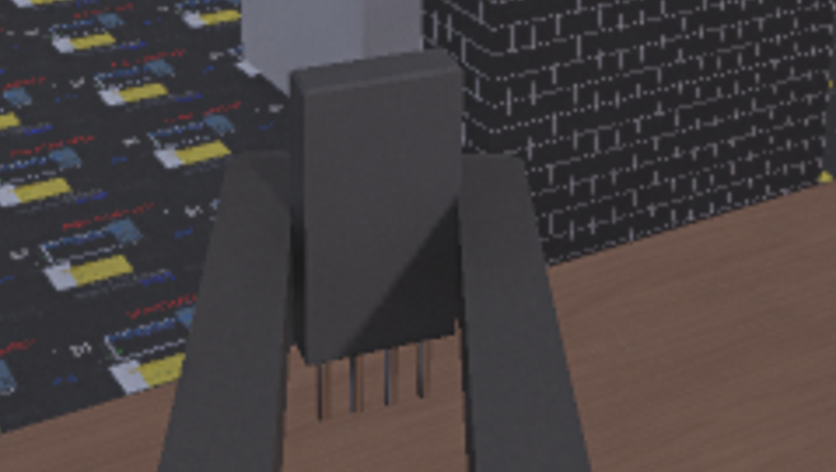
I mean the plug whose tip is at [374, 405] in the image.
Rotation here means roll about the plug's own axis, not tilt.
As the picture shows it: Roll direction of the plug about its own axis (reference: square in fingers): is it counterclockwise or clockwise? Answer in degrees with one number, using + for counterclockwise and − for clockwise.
19.2
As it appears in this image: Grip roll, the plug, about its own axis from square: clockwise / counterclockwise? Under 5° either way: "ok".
counterclockwise
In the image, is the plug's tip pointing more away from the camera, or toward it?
away
